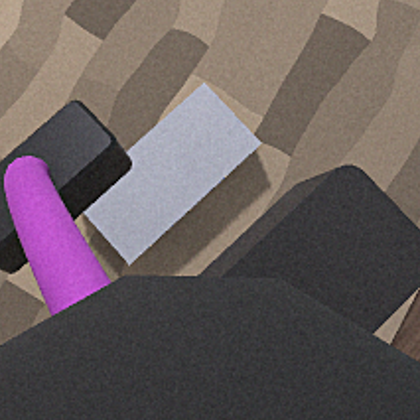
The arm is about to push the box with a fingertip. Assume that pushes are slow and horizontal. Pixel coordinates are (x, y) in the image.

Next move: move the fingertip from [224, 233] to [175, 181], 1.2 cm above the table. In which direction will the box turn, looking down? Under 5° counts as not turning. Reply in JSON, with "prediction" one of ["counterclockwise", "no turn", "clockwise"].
{"prediction": "no turn"}
